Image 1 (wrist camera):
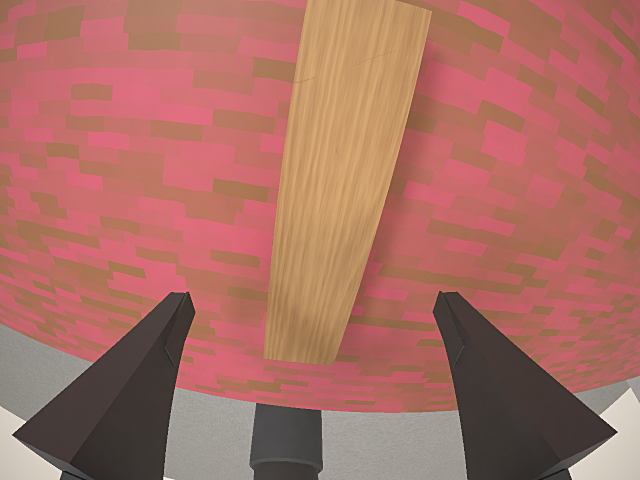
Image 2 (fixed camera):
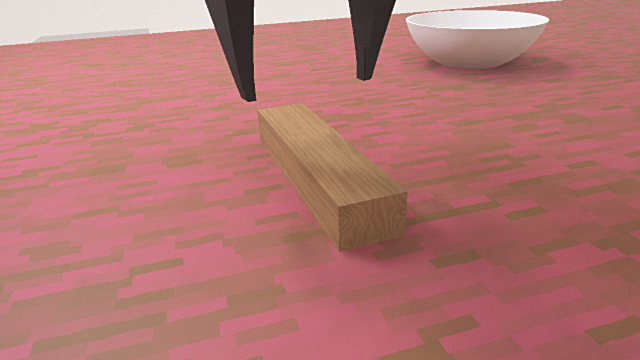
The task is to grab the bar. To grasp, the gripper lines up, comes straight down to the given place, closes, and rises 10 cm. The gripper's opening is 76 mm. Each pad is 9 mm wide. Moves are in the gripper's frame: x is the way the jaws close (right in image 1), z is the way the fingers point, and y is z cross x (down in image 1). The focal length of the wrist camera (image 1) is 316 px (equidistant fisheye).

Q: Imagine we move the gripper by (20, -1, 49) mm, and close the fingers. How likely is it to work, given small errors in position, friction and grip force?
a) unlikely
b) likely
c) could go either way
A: c

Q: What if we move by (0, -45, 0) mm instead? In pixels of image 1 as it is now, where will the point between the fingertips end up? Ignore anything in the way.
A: (314, 157)

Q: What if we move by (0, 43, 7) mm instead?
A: (314, 367)

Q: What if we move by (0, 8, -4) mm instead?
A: (314, 333)

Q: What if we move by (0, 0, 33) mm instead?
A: (313, 243)

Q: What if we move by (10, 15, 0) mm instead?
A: (344, 336)

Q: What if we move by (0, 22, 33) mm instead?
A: (314, 288)

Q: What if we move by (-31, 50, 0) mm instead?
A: (239, 387)

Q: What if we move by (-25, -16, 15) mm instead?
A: (233, 233)
